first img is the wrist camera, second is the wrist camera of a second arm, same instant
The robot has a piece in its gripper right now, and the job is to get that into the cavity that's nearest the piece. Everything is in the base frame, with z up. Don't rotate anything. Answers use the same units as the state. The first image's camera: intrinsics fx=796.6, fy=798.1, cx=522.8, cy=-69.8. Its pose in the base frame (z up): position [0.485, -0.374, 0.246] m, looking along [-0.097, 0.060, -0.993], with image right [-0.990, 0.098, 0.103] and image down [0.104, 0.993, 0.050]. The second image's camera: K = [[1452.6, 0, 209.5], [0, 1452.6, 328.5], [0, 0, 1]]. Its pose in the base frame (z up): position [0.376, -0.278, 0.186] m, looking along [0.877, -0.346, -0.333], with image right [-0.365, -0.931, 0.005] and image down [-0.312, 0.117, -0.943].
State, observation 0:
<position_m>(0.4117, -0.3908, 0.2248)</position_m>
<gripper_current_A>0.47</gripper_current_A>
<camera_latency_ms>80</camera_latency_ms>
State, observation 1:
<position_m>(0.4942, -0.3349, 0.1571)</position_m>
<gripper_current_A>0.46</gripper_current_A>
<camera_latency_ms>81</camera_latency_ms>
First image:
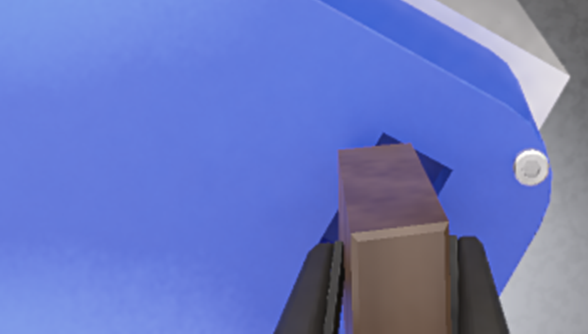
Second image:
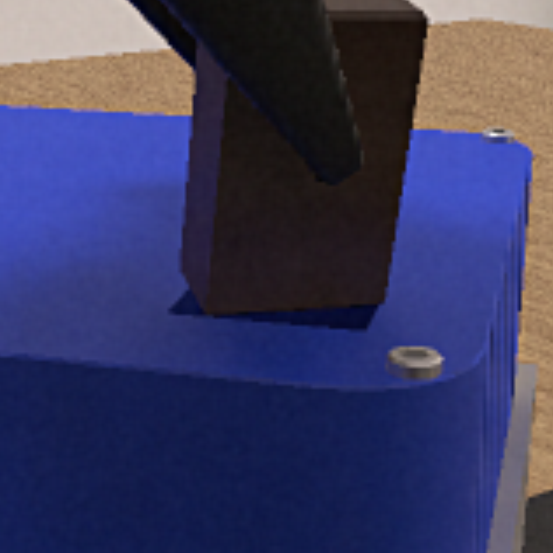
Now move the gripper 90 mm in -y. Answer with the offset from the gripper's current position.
(0.0000, -0.0900, 0.0000)
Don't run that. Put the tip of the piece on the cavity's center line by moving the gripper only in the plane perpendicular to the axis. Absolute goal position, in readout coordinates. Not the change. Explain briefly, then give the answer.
Now at (0.4942, -0.3349, 0.1571)
Move by (-0.0006, 0.0006, 0.0000)
x: 0.4942 - 0.0006 = 0.4936
y: -0.3349 + 0.0006 = -0.3343
z: 0.1571 + 0.0000 = 0.1571
=> (0.4936, -0.3343, 0.1571)
